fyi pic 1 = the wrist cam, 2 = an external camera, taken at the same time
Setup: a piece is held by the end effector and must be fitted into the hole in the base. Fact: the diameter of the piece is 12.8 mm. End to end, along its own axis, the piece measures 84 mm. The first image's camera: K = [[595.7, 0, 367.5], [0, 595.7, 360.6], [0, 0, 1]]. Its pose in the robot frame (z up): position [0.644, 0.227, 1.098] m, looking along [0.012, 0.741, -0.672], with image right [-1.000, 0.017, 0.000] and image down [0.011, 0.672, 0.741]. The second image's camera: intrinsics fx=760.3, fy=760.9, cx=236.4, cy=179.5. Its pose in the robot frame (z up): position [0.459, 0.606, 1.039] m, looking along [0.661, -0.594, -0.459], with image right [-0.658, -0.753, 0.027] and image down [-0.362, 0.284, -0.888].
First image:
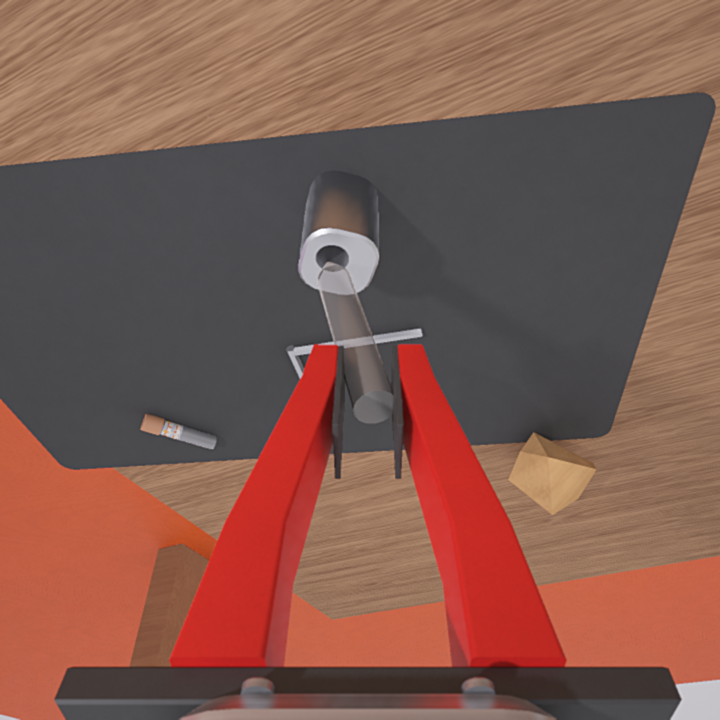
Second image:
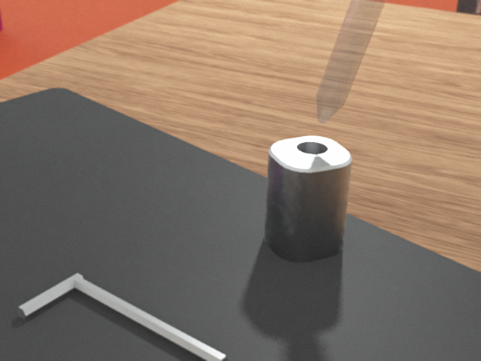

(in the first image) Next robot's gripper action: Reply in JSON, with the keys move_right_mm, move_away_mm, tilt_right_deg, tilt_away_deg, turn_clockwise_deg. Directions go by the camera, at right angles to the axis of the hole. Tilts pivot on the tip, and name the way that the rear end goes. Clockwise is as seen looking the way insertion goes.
{"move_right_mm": 1.1, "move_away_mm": 5.0, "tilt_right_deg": -11, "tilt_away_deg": 10, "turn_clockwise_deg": 0}
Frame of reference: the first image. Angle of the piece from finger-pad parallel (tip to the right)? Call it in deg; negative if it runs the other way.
-12
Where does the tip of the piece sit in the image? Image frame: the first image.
[329, 265]
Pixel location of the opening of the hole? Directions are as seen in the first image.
[332, 258]
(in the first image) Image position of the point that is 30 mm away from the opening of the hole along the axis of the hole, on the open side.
[329, 307]
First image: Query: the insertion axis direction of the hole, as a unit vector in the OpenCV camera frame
[0.00, -0.74, 0.67]
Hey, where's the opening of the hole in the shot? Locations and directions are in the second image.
[312, 147]
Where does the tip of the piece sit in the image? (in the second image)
[321, 121]
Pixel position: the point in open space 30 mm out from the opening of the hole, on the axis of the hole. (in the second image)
[317, 82]
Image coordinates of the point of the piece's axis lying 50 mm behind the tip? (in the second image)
[363, 14]
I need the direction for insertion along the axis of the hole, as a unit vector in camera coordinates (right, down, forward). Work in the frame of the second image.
[-0.03, 0.89, 0.46]
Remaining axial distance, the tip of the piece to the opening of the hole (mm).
11 mm
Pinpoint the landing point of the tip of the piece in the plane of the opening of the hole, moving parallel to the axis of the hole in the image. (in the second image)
[319, 144]
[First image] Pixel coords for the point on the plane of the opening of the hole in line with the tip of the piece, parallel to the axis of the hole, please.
[330, 248]
